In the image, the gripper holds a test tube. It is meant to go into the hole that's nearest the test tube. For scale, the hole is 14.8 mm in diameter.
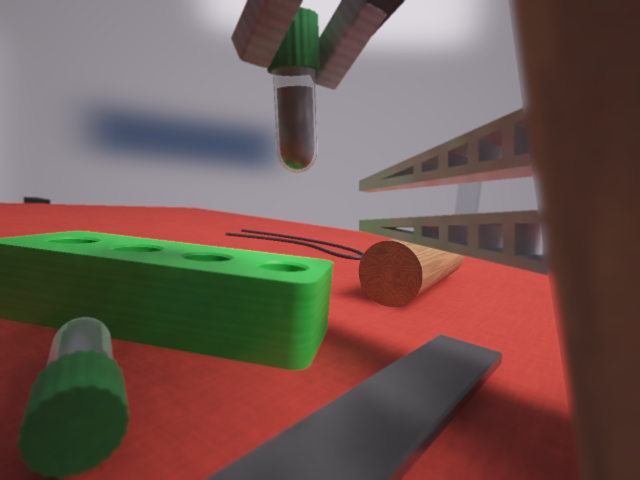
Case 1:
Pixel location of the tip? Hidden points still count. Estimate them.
[298, 172]
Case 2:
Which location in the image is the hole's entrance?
[282, 265]
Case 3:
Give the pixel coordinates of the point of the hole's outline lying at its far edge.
[283, 261]
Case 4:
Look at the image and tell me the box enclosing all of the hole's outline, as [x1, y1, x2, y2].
[258, 261, 307, 271]
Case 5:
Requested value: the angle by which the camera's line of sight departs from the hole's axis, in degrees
78.9°
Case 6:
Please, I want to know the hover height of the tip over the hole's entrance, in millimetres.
28 mm
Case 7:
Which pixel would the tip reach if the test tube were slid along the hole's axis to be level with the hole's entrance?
[290, 268]
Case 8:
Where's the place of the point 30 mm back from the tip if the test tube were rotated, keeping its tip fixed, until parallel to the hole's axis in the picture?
[306, 63]
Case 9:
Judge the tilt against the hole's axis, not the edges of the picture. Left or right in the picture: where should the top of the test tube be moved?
Right
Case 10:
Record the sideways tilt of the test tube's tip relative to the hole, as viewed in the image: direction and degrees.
Right, 7.2°
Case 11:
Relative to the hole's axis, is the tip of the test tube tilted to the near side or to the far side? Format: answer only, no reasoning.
far side
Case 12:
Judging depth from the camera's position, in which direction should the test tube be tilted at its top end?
Away from the camera's position
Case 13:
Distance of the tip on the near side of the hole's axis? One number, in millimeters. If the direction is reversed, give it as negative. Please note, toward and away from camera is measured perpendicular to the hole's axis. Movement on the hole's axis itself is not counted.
+4
